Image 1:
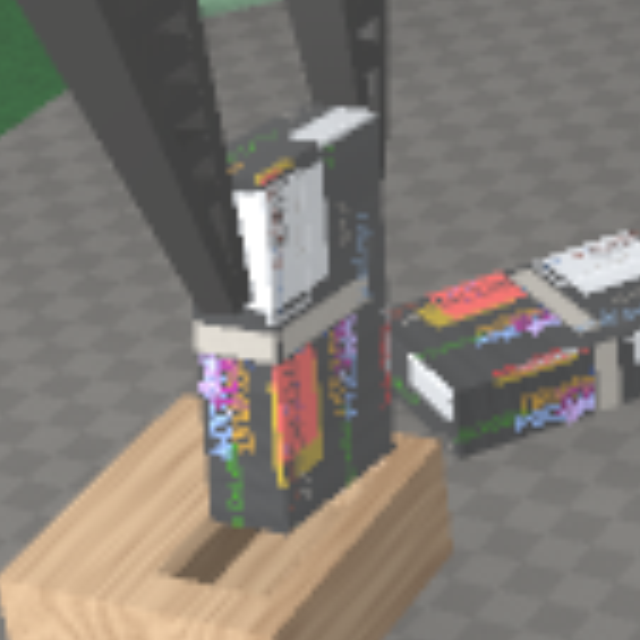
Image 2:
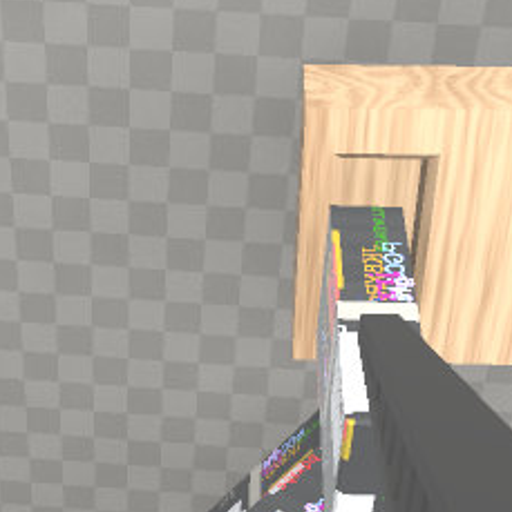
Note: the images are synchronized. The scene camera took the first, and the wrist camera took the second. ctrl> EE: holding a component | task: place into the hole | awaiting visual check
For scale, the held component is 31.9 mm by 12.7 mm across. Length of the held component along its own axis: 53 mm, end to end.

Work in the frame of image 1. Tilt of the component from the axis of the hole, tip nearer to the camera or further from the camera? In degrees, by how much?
7° nearer

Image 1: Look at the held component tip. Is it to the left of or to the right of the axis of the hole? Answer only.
right

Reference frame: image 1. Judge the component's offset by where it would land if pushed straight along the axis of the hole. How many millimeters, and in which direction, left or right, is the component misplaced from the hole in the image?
5.1 mm, right

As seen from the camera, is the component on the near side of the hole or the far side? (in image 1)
far

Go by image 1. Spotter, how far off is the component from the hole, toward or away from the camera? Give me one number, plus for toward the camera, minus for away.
-1.3 mm

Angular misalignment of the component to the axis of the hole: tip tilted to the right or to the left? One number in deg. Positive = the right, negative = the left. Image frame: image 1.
-4

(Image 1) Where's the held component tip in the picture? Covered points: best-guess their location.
(305, 486)

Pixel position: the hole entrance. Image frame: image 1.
(274, 514)

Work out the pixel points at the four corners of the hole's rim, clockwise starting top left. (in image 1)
(284, 446), (374, 463), (263, 588), (169, 569)

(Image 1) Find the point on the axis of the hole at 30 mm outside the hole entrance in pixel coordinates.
(247, 337)

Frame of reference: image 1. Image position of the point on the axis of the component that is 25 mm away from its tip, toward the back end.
(294, 327)

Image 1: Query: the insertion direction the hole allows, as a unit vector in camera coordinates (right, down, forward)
[0.08, 0.81, 0.58]

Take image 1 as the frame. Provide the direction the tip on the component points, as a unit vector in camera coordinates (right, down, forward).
[0.03, 0.88, 0.47]

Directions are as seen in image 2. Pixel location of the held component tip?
(356, 273)

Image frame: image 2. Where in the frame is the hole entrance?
(376, 247)

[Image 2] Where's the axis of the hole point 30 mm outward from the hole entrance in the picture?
(390, 338)

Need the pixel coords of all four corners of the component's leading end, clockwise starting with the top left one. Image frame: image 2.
(332, 205), (398, 207), (378, 335), (318, 333)

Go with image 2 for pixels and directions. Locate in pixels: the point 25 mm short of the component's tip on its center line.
(365, 367)

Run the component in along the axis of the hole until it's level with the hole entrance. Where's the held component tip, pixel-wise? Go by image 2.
(355, 264)

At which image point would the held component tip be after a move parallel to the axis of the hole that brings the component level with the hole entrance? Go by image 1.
(308, 505)

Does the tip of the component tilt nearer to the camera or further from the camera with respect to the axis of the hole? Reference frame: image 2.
nearer
